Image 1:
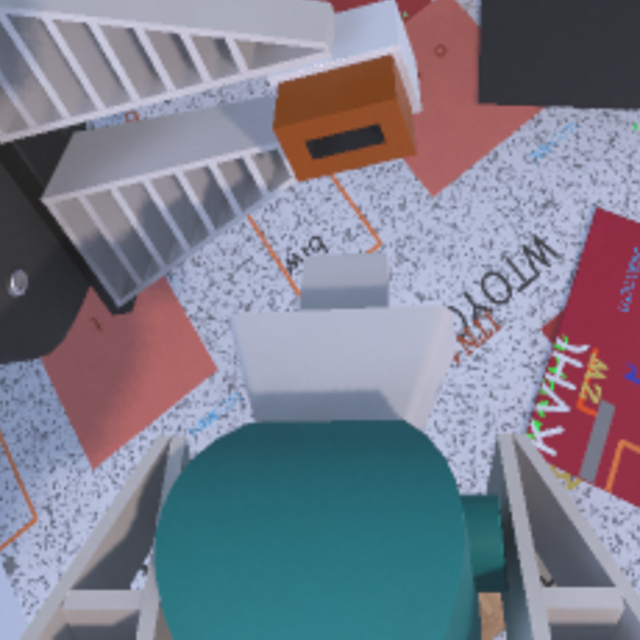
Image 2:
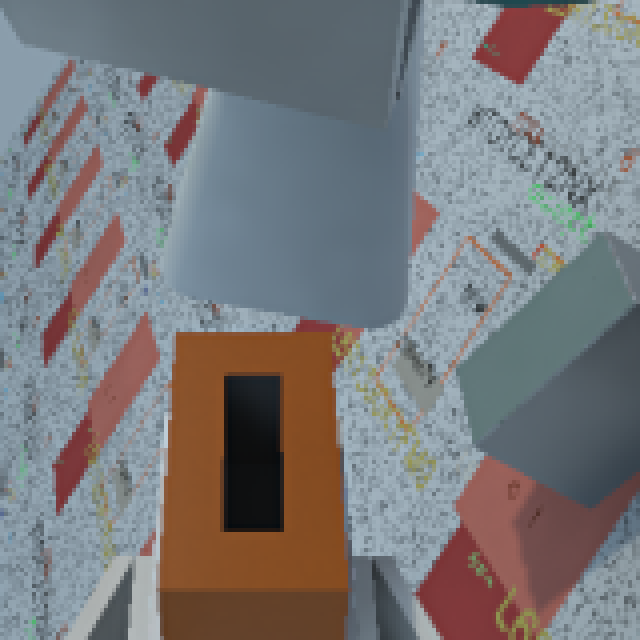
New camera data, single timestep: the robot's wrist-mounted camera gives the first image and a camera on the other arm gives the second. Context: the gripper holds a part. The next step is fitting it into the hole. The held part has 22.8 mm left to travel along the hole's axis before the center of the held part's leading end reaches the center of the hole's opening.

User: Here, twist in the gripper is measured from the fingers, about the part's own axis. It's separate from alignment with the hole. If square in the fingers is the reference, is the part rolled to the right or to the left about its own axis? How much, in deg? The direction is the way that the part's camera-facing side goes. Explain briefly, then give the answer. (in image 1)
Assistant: Across its tip, its midline runs from (308, 262) to (386, 258)
Square in the fingers, that would run from (307, 258) to (386, 262)
So it's rolled about 9° to the left
Answer: 9 degrees left
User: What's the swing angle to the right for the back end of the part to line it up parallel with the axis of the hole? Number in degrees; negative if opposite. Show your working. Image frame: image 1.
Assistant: Tip at (347, 260)
30 mm back along its center line: (334, 482)
If it were straight, that would be at (346, 470)
The difference has a component of 12.2 px to the left
At about 8.66 px/mm, that's 12.2 / 8.66 = 1.4 mm
Its back end leans asin(1.4 / 30) = 3° that way, so its tip points to the right
Answer: 3
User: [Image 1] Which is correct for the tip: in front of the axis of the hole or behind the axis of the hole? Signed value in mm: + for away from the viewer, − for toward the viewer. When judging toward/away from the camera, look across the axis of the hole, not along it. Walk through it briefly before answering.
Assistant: Image 1: tip at (347, 260), hole at (345, 142)
Image 2: tip at (294, 232), hole at (253, 448)
Let g be the gap along the axis, d the offset away from image 1's camera, and s the offset to the right in image 1
s ≈ 0.3 mm
In image 1 it looks 17.1 mm out along the axis: 0.66 g + 0.75 d = 17.1
In image 2 it looks 2.6 mm across the axis (right is positive): 0.95 d + 0.31 s = 2.6
Solving: g = 22.9 mm, d = 2.6 mm
Answer: 2.6
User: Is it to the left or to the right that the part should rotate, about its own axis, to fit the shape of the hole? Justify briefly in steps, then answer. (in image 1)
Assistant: Across its tip, its midline runs from (308, 262) to (386, 258)
Matched to the hole, that would run from (309, 266) to (385, 255)
So it's rolled about 9° to the right
Answer: Left
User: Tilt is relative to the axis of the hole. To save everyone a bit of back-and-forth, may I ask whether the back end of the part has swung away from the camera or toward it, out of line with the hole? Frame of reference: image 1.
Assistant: Away
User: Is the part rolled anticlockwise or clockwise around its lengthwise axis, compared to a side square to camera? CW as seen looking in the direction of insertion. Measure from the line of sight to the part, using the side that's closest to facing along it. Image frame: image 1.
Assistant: Anticlockwise
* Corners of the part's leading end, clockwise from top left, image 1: (306, 255), (384, 251), (387, 265), (310, 269)
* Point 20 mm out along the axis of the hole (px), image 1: (344, 233)
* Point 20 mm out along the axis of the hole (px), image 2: (253, 257)
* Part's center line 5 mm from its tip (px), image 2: (302, 177)
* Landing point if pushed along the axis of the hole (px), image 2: (287, 454)
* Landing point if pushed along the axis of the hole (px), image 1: (347, 153)
